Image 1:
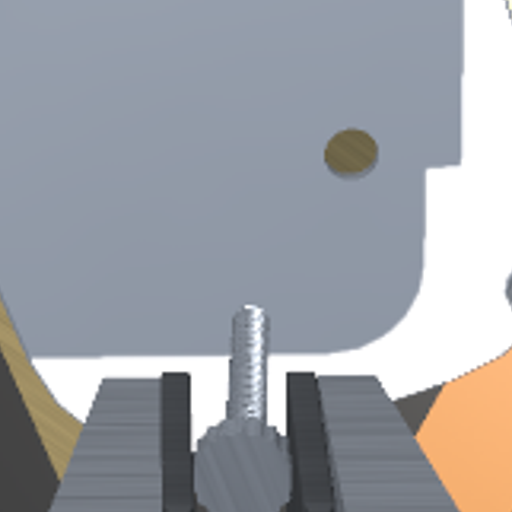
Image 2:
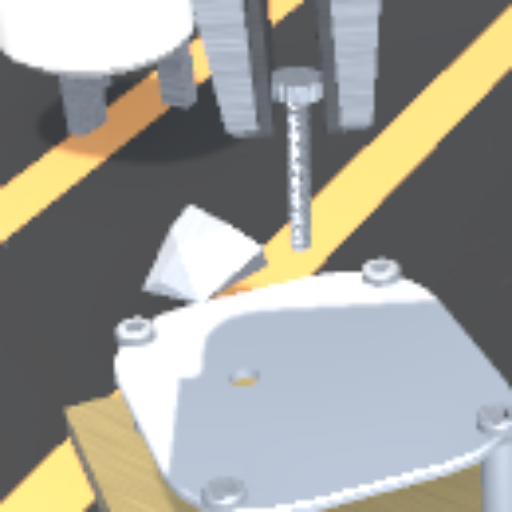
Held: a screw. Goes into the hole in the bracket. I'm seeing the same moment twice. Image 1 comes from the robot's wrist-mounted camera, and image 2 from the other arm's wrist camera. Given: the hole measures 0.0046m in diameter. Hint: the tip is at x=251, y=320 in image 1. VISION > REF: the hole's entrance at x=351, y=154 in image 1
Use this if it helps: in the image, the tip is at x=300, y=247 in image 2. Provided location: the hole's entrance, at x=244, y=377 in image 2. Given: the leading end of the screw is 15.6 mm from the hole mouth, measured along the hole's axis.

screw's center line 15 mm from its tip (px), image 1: x=246, y=410
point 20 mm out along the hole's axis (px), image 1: x=373, y=244
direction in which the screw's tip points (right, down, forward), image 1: [0.08, -0.36, 0.93]
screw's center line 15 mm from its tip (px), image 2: x=298, y=146
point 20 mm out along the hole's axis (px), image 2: x=228, y=251
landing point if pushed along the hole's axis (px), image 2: x=310, y=343
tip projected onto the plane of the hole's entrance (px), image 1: x=243, y=245

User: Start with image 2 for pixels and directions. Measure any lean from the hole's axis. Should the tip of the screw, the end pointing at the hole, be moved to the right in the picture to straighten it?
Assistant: Yes

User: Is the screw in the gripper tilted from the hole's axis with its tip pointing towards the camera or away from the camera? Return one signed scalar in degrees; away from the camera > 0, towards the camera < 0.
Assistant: -1

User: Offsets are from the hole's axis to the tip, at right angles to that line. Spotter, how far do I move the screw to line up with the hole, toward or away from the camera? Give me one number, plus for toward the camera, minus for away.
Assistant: +7.2 mm

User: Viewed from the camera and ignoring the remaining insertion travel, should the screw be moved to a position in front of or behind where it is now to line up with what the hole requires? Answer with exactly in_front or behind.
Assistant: in_front

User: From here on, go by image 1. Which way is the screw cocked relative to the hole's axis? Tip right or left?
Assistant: right
